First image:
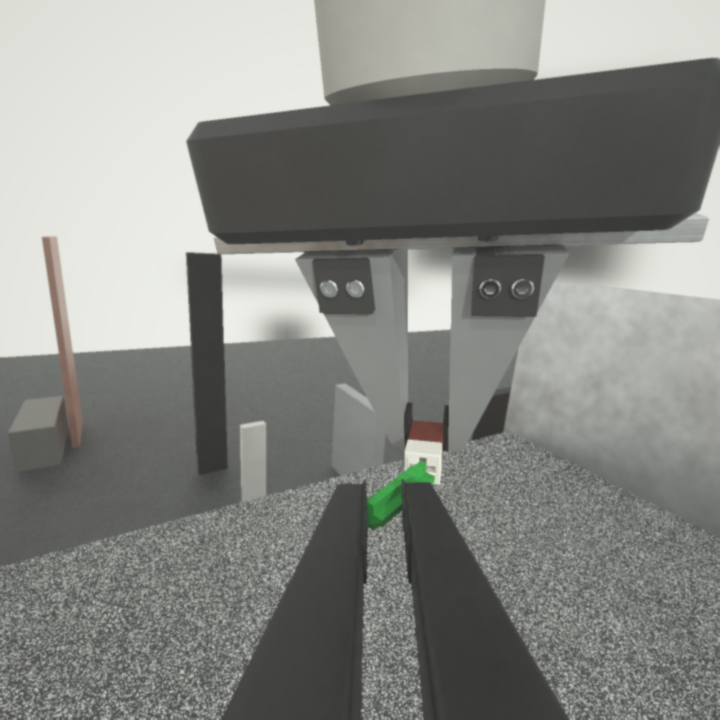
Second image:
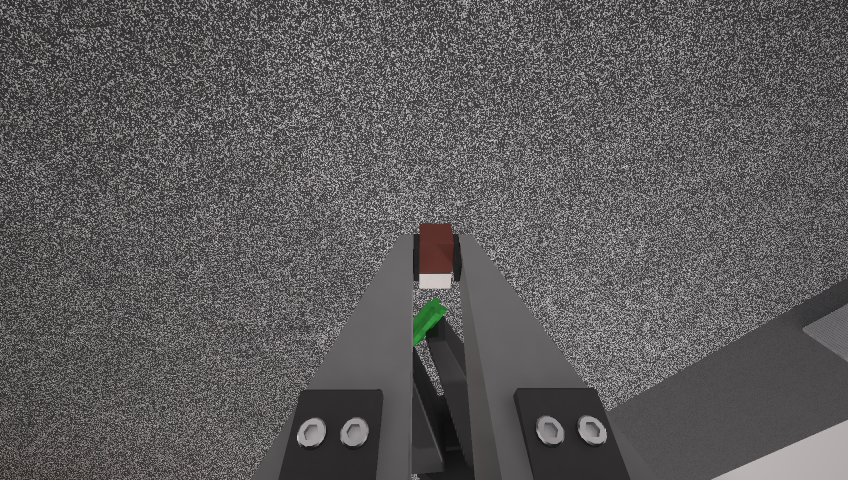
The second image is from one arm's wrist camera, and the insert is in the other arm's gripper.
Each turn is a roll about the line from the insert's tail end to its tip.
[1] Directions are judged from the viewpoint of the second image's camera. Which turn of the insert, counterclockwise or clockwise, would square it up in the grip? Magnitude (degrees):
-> clockwise, 1°
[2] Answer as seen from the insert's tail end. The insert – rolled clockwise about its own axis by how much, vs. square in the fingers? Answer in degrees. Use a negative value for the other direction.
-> 1
